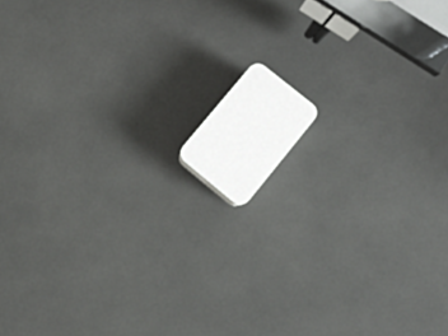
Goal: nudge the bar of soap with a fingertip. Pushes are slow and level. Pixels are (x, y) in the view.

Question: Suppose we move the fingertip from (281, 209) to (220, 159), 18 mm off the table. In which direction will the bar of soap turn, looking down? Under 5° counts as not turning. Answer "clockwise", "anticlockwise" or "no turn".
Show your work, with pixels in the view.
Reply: In the view, it goes mostly left.
The center of mass is at (245, 135).
The push's line passes below the center of mass.
Pushing left, below the center of mass, turns it clockwise.
Answer: clockwise
